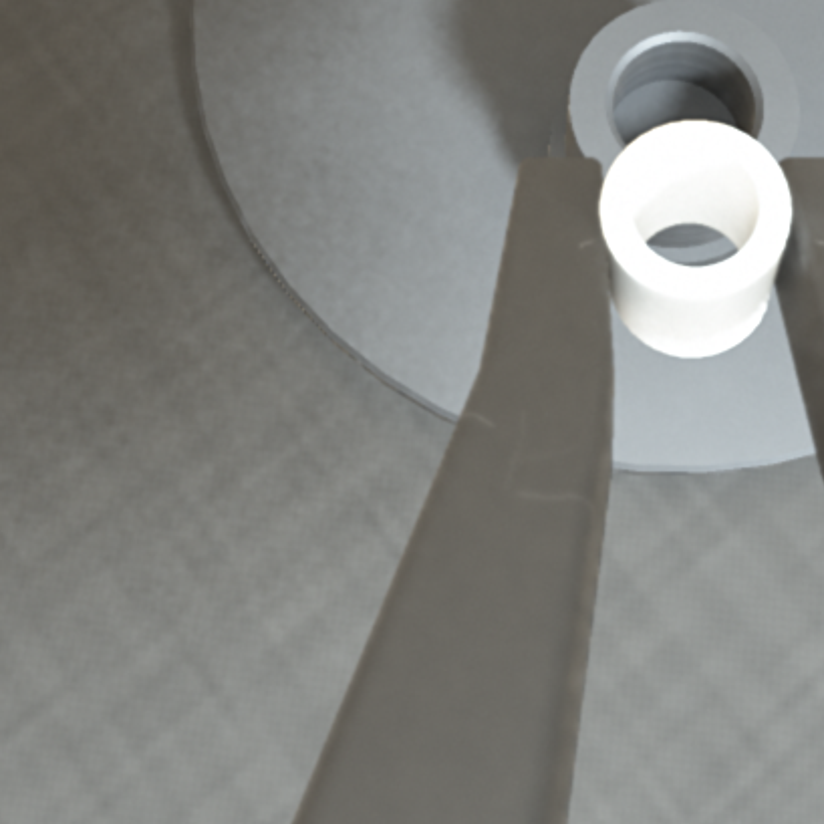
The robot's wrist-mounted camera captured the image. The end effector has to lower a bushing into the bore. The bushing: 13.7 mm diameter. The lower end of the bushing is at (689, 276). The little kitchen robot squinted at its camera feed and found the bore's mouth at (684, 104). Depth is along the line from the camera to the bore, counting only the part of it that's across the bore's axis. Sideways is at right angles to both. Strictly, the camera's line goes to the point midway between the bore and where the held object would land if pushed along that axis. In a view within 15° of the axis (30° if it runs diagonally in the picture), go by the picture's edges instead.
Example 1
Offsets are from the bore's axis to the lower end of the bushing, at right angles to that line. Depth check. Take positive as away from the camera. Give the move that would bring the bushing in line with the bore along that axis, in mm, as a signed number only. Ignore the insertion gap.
+33.6
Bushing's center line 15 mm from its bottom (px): (694, 217)
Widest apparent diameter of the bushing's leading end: 163 px
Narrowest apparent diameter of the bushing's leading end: 154 px
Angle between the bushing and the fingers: 51°
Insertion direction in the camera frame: [-0.03, 0.33, 0.94]
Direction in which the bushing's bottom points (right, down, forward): [0.06, 0.37, 0.93]
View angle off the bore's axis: 23°
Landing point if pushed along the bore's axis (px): (642, 377)
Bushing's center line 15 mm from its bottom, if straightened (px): (713, 225)
